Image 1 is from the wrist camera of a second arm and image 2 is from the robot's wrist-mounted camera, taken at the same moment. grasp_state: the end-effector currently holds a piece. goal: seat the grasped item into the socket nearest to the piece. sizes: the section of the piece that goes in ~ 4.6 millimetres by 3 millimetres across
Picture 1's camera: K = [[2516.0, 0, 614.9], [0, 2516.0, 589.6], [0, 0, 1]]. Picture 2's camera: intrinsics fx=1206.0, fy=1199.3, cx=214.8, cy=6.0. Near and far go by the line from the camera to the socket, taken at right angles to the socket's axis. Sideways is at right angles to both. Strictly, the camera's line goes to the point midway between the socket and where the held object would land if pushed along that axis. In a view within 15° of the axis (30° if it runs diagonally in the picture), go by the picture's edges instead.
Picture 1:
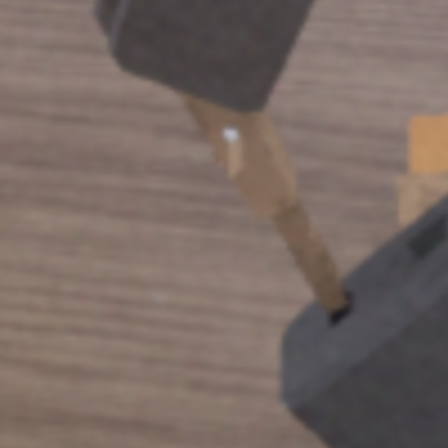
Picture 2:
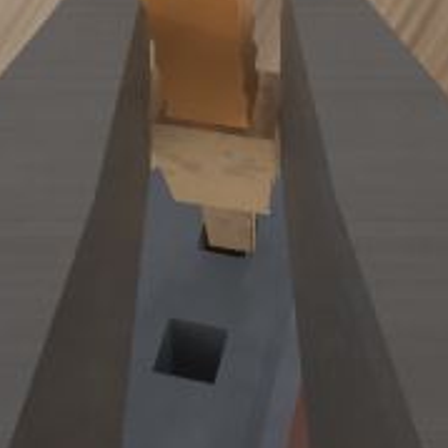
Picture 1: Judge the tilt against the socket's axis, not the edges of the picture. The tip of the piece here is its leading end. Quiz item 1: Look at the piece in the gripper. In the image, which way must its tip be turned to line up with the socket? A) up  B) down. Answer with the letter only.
A

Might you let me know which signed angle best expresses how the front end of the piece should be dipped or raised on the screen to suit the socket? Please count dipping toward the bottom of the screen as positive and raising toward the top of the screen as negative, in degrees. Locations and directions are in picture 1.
-15.5°

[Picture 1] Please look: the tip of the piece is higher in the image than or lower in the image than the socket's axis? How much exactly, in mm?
0 mm

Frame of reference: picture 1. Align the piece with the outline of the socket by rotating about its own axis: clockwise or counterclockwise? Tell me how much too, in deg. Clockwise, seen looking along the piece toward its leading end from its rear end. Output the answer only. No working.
clockwise, 2.5°

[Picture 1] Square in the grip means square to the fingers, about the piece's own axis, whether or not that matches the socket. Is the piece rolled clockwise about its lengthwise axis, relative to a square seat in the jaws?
yes

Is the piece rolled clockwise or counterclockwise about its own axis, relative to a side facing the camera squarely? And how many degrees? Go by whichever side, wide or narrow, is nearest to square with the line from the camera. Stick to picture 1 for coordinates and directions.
Unclear from this view: probably between 23.0° clockwise and 29.0° counterclockwise. I'd look again from closer, or from another side.

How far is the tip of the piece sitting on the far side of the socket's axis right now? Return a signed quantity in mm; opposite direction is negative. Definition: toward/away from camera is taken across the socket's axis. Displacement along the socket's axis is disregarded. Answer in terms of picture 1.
1

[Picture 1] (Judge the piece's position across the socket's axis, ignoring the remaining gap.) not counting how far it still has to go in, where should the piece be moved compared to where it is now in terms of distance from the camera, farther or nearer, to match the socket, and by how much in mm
nearer, 1 mm

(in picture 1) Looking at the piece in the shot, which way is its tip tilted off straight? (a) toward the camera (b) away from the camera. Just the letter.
b
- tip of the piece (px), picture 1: (337, 302)
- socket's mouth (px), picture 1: (340, 309)
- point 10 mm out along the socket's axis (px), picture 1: (280, 252)
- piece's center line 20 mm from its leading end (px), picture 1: (257, 158)
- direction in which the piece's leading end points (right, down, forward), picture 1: [0.38, 0.73, 0.56]
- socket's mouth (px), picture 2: (223, 240)
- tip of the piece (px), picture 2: (234, 239)
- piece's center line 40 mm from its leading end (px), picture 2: (207, 56)
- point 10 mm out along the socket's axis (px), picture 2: (222, 179)
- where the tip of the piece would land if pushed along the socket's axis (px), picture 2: (234, 242)
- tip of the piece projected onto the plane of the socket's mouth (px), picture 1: (340, 305)
